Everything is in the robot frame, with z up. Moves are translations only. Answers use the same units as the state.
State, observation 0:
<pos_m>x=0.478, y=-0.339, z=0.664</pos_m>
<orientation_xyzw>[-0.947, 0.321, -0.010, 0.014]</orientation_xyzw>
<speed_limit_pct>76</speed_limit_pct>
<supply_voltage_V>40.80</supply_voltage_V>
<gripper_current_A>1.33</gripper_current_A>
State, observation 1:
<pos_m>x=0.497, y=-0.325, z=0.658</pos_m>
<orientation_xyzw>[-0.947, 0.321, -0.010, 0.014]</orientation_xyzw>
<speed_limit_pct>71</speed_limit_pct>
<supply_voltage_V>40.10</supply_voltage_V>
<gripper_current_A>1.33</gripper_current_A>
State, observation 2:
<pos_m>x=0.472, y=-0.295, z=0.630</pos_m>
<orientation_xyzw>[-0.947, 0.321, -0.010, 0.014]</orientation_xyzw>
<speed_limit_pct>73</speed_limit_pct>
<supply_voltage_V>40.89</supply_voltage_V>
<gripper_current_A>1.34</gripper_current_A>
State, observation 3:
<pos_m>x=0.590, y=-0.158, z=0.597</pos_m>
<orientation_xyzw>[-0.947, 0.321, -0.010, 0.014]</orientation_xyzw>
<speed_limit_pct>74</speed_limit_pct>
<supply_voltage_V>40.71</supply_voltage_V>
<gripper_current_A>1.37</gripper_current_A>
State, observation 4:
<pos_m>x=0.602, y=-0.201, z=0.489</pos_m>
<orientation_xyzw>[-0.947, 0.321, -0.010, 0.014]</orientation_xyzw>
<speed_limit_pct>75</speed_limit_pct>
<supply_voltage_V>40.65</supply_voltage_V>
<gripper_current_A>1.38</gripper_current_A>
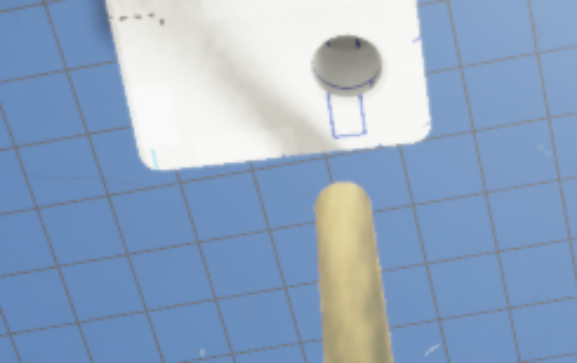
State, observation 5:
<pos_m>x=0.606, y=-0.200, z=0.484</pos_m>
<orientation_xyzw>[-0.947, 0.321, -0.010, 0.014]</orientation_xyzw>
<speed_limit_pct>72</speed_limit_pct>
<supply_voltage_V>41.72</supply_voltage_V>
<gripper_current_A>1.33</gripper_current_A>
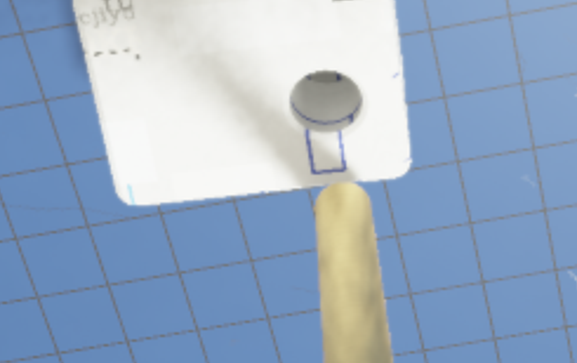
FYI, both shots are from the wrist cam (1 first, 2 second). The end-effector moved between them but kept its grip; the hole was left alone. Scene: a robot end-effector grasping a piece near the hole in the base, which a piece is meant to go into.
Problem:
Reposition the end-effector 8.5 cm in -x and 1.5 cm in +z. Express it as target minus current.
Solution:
x=-0.085, y=0.000, z=0.015
